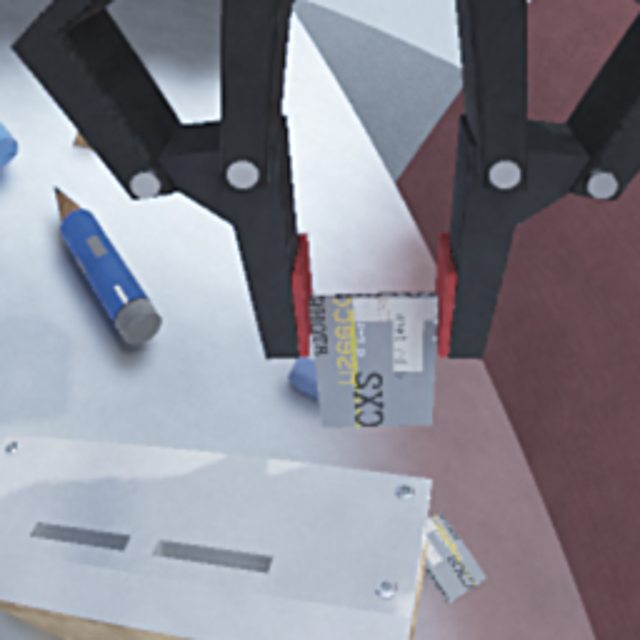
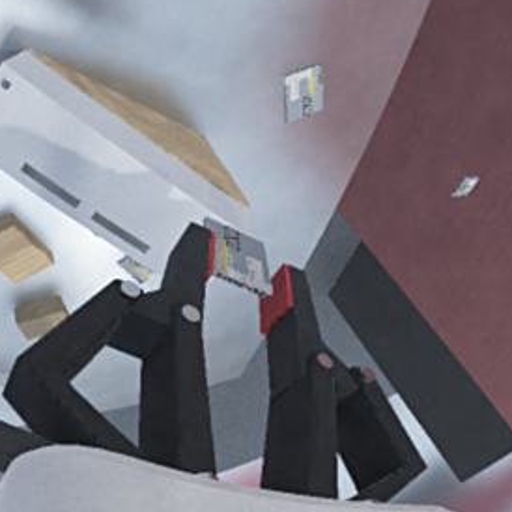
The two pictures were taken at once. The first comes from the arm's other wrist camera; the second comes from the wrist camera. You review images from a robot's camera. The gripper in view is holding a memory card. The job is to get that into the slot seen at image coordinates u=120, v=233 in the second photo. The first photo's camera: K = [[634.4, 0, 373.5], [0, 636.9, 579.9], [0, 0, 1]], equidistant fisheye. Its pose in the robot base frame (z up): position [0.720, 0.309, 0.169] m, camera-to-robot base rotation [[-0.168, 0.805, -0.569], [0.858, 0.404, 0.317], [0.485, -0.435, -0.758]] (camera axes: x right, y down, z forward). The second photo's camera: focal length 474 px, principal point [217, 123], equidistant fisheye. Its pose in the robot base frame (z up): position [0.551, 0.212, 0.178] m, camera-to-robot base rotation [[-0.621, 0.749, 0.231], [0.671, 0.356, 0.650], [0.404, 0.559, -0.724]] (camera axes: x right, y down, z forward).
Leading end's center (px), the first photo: [377, 423]
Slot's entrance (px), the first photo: [211, 555]
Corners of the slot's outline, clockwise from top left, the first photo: [158, 539], [273, 556], [268, 573], [151, 555]
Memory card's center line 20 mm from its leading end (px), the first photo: [374, 347]
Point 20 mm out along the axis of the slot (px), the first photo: [191, 489]
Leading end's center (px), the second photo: [233, 231]
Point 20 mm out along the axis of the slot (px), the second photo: [112, 262]
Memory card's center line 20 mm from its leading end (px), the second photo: [236, 262]
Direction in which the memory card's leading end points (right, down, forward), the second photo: [-0.01, -0.29, 0.96]
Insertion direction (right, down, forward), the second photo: [-0.04, -0.32, 0.95]
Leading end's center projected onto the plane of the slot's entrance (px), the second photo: [231, 215]
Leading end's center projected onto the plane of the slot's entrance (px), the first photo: [375, 462]
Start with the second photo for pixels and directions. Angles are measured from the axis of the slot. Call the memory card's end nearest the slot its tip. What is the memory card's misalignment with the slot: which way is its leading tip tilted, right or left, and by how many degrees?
Right, 2 degrees
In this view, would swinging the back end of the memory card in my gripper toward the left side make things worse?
Yes
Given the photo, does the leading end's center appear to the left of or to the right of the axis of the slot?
Right
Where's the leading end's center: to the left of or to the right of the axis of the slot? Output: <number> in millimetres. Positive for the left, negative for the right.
-42.3
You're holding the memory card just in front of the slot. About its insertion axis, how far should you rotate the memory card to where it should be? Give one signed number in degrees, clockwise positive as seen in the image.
+10°
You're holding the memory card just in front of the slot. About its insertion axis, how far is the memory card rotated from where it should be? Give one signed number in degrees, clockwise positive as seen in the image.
-10°
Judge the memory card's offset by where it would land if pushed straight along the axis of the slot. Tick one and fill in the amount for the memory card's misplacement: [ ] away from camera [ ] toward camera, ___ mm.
Toward camera, 12.6 mm
